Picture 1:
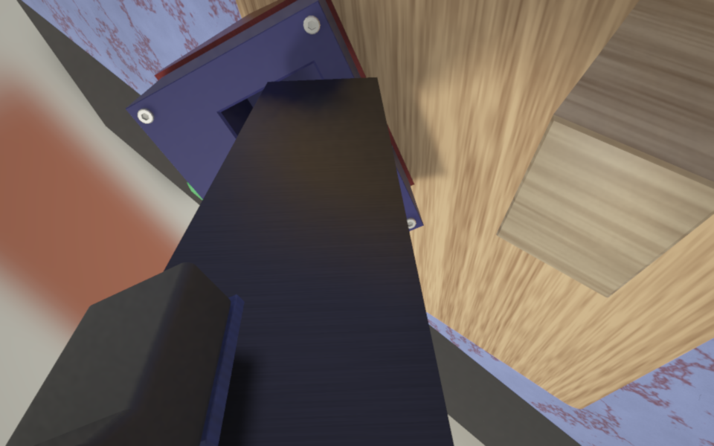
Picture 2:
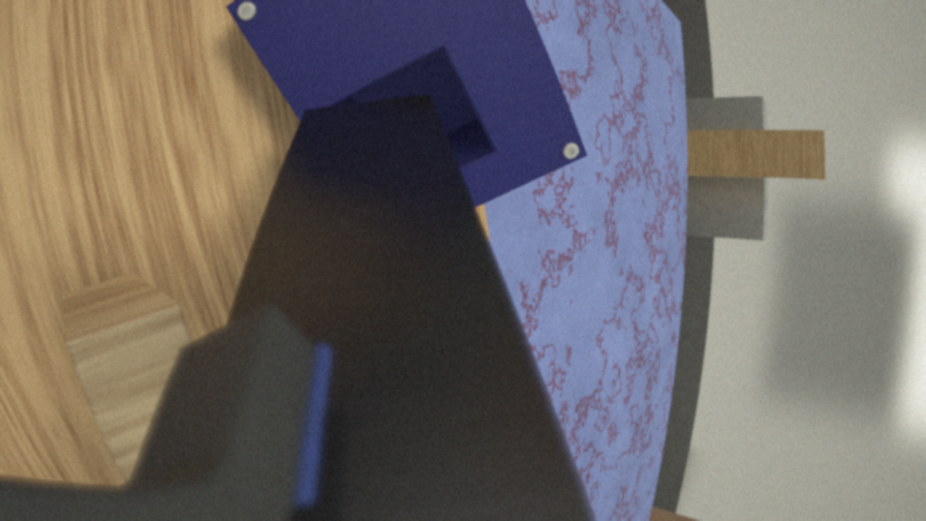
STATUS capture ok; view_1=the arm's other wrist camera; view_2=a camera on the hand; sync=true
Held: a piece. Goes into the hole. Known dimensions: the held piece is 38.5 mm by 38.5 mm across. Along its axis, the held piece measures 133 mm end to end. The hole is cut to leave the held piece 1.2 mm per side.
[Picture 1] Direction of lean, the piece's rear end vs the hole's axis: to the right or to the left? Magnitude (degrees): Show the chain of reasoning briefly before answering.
Tip at (326, 130)
50 mm back along its center line: (319, 200)
If it were straight, that would be at (327, 200)
The difference has a component of 8.0 px to the left
At about 3.59 px/mm, that's 8.0 / 3.59 = 2.2 mm
Its rear end leans asin(2.2 / 50) = 3° that way, so its tip points to the right
Answer: left, 3°
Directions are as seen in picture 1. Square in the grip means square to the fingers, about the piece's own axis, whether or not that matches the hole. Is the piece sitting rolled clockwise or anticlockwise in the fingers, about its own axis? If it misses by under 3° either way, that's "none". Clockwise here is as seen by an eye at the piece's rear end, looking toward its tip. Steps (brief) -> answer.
Across its tip, its midline runs from (279, 132) to (374, 128)
Square in the fingers, that would run from (286, 149) to (370, 109)
So it's rolled about 23° clockwise
Answer: clockwise
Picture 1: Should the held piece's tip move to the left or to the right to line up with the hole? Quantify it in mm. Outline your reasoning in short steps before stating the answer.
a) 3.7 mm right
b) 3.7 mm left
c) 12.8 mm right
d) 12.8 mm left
Tip at (326, 130), hole at (293, 134)
Gap along the axis ≈ 8.7 mm
Pushed straight in, it lands at (326, 121)
Its miss has a component of 32.2 px to the right
Scale that way ≈ 2.52 px/mm
Offset = 32.2 / 2.52 = 12.8 mm
Answer: d
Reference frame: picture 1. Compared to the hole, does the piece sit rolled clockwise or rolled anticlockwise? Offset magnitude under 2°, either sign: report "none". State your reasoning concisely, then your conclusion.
Across its tip, its midline runs from (279, 132) to (374, 128)
Matched to the hole, that would run from (286, 149) to (370, 109)
So it's rolled about 23° clockwise
Answer: clockwise
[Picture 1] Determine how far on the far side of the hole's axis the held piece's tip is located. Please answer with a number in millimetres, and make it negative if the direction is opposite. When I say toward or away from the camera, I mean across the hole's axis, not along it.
-7.2
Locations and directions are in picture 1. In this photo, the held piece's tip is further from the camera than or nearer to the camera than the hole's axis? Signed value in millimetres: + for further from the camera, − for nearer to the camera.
-7.2
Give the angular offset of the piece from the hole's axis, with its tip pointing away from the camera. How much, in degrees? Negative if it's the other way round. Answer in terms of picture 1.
-1
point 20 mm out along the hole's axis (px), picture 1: (289, 156)
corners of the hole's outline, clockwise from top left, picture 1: (220, 112), (313, 63), (360, 154), (277, 193)
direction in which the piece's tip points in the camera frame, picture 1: [-0.02, -0.58, 0.81]
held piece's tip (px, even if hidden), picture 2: (374, 156)
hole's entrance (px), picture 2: (414, 129)
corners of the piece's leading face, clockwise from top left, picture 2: (310, 111), (425, 97), (433, 199), (328, 212)
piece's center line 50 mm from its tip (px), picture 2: (376, 238)
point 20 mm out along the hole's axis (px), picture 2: (417, 152)
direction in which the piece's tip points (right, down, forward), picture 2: [-0.17, -0.57, 0.81]
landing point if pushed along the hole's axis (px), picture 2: (375, 147)
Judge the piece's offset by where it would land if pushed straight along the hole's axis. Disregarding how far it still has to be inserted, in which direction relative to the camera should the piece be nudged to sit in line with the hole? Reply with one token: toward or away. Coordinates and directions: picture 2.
toward
